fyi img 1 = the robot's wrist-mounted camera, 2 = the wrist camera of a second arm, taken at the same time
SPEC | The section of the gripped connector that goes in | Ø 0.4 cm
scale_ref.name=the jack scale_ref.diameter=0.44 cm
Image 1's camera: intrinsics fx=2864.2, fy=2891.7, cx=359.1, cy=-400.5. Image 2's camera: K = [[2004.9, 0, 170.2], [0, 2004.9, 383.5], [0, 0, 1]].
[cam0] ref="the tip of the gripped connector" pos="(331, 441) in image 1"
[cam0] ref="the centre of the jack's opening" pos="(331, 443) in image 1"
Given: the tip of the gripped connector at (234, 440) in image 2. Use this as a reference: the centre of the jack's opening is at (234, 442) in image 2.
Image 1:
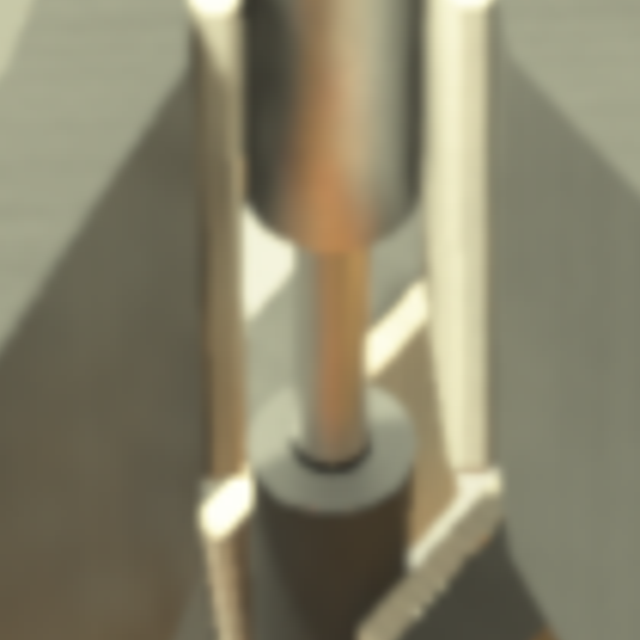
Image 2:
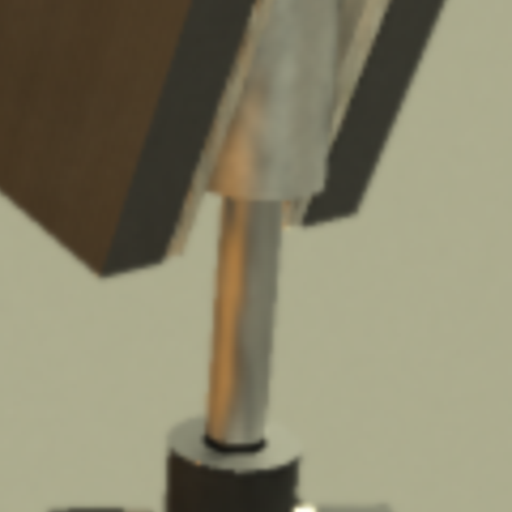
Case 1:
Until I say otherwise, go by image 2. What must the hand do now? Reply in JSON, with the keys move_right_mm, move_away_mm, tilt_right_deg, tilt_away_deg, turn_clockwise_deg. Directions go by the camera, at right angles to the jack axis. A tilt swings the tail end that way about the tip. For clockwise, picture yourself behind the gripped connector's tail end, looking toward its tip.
{"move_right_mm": 0.0, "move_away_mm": 0.0, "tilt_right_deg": 0, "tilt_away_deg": 0, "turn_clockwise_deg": 0}

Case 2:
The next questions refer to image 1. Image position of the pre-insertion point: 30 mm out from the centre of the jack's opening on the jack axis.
(331, 1)

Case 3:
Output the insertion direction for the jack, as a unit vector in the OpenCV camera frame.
[-0.01, 0.85, 0.53]

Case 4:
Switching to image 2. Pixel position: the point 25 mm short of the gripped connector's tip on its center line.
(262, 70)

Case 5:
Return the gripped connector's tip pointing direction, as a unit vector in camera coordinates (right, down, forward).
[-0.06, 0.92, 0.38]

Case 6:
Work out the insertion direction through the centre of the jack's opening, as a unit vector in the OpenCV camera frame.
[-0.06, 0.92, 0.38]

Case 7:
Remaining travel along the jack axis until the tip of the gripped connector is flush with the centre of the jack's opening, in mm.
0.2 mm

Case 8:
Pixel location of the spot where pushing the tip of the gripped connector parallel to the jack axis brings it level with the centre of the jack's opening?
(234, 442)

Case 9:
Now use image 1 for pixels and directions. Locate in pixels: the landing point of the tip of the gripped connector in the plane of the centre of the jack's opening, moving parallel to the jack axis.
(331, 443)
